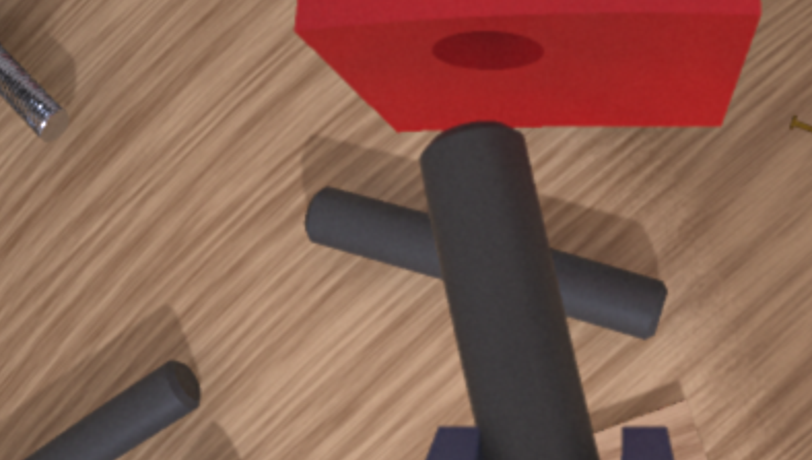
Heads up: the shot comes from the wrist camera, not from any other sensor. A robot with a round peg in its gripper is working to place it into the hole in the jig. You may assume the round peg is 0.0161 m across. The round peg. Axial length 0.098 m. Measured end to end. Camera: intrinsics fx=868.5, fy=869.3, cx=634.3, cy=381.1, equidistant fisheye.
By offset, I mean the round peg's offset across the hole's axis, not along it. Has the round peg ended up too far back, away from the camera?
Yes

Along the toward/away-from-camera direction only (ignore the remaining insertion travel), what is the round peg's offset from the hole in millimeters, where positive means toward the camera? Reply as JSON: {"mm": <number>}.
{"mm": -4}

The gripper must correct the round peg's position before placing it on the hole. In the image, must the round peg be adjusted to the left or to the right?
To the right

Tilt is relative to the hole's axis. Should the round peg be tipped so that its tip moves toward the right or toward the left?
Its tip should move toward the right.

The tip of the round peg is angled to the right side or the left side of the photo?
It is angled to the left side.

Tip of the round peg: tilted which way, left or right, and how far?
13° to the left

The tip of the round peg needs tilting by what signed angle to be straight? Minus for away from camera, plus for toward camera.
+6°

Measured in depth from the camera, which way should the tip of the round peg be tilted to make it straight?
Toward the camera

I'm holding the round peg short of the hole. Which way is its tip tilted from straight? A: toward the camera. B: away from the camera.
B
